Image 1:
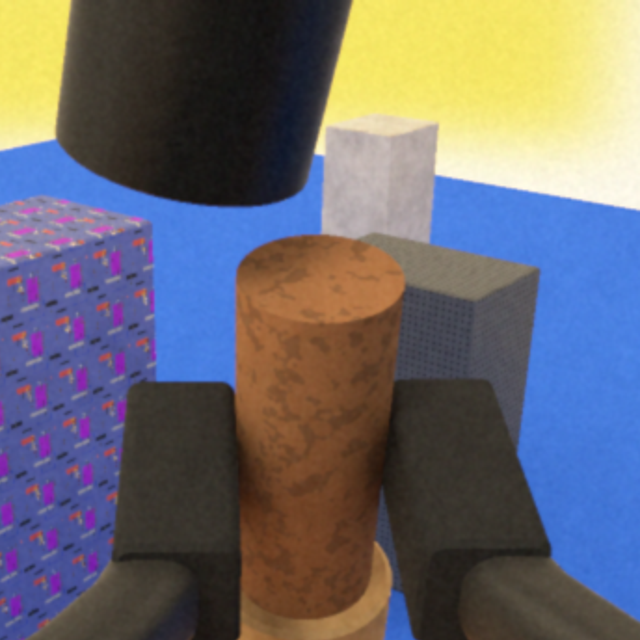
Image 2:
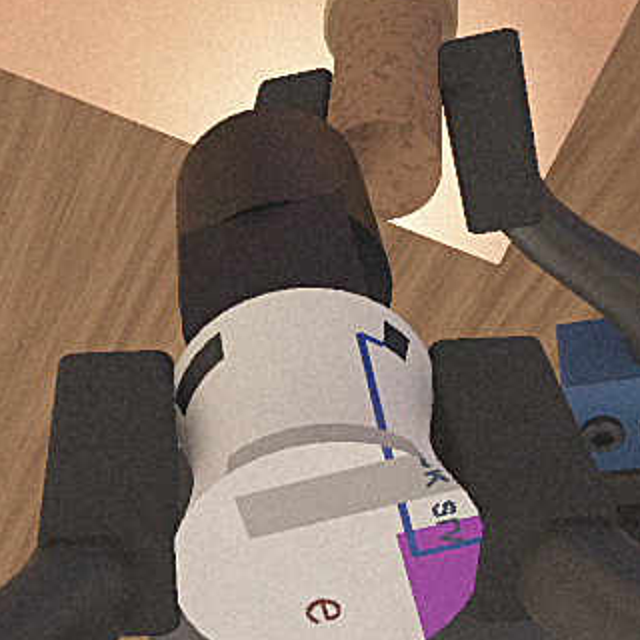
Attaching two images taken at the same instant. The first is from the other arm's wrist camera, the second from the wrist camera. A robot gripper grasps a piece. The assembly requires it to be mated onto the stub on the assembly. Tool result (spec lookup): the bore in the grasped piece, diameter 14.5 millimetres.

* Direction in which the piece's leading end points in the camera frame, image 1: [-0.20, 0.82, 0.54]

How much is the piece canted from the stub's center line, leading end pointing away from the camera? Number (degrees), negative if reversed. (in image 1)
-6

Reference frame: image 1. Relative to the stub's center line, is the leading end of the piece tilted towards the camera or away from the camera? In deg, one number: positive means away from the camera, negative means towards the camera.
-6

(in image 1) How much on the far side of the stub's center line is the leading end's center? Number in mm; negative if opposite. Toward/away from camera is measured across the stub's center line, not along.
4.7

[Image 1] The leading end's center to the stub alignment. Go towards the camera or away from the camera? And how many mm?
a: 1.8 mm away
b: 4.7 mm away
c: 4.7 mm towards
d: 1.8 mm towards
c
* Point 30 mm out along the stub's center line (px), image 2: [370, 352]
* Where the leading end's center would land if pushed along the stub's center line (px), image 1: [184, 244]

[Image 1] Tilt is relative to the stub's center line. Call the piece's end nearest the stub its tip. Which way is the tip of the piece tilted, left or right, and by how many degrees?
Left, 11 degrees
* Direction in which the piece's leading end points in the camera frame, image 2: [-0.03, -0.60, 0.80]
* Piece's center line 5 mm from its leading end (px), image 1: [194, 92]
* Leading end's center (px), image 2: [269, 193]
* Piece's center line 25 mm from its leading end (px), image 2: [288, 318]
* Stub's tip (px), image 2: [381, 172]
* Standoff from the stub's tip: 8.1 mm
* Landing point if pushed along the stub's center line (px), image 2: [276, 151]
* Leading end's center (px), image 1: [182, 154]
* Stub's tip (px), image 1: [320, 276]

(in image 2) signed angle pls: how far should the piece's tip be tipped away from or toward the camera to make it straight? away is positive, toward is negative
-9°

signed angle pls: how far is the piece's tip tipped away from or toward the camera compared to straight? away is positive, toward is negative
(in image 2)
+9°
